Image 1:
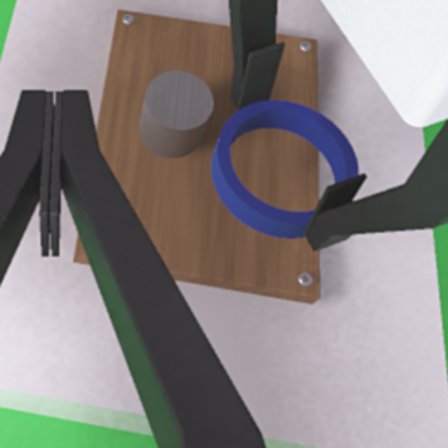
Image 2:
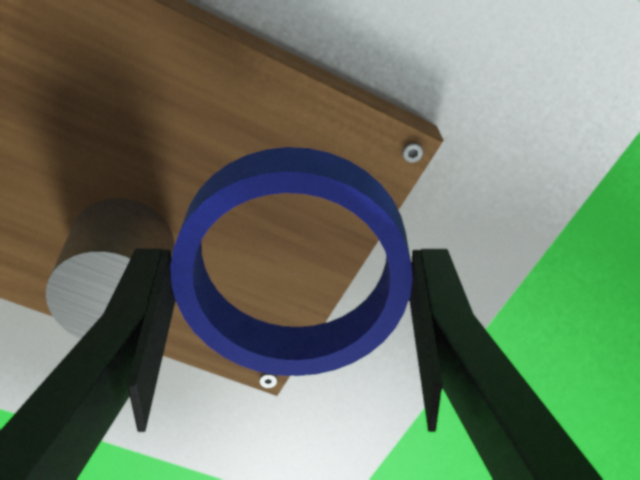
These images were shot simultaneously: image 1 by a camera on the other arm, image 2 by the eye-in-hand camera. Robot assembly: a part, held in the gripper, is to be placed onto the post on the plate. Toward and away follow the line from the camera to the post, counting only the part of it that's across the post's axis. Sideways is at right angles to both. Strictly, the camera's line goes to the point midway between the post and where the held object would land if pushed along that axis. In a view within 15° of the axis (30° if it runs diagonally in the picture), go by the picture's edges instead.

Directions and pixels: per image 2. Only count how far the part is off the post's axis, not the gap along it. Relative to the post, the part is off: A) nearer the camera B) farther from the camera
A
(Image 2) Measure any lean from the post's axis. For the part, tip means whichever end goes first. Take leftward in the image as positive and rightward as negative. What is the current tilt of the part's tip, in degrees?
-4.2°
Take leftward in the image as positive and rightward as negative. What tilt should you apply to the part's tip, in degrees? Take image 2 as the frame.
4.2°
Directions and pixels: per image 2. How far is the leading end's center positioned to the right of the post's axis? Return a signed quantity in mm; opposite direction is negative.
37.0
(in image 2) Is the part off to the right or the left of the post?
It's off to the right.
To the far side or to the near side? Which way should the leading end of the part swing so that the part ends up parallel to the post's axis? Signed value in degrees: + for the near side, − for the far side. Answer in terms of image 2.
0.7
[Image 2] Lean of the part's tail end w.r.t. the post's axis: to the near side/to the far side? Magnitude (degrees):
near side, 0.7°
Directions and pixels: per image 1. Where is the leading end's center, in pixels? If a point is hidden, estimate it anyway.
(278, 175)
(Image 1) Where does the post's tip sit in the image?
(179, 99)
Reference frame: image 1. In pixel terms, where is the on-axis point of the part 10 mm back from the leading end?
(286, 160)
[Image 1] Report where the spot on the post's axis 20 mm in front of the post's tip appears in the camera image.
(188, 70)
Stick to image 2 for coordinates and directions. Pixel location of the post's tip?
(104, 300)
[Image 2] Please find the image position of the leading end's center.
(294, 251)
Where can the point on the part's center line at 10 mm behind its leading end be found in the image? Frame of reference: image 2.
(291, 278)
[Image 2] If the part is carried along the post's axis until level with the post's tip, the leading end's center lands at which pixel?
(292, 227)
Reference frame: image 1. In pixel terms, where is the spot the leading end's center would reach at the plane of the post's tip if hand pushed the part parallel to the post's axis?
(271, 186)
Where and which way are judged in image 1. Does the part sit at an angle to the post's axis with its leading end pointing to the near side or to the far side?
near side
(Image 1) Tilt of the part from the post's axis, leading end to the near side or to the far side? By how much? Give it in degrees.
near side, 3.9°
